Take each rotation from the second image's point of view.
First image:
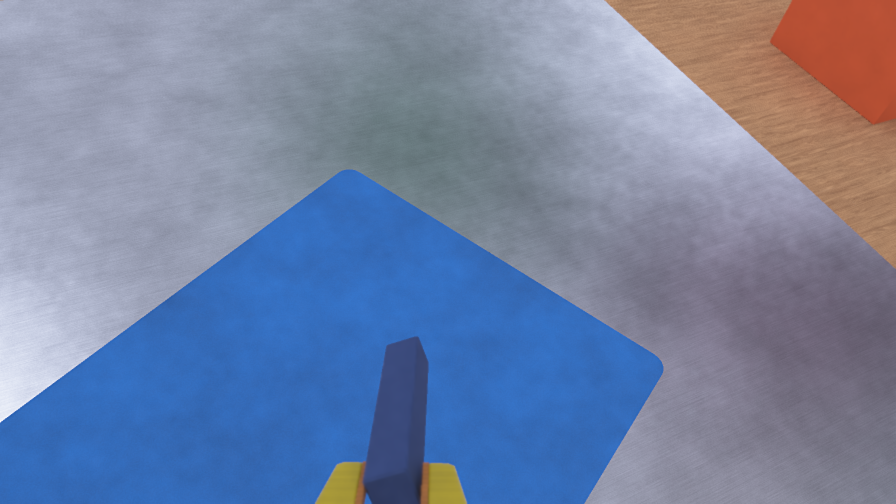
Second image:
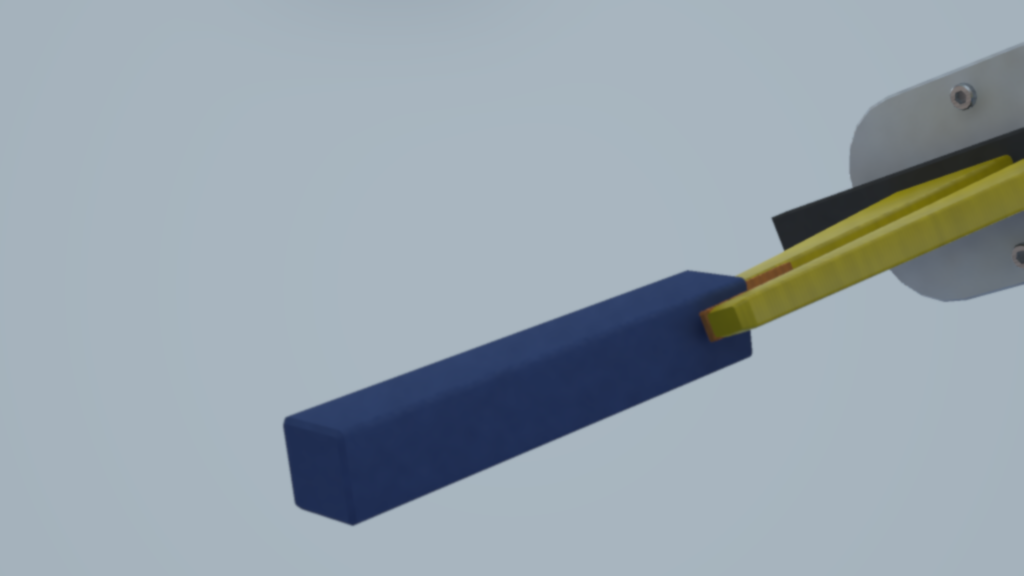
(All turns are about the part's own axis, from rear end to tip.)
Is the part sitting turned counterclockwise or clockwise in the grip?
clockwise

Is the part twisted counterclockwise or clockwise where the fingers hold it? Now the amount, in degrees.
clockwise, 19°

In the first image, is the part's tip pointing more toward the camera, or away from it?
away
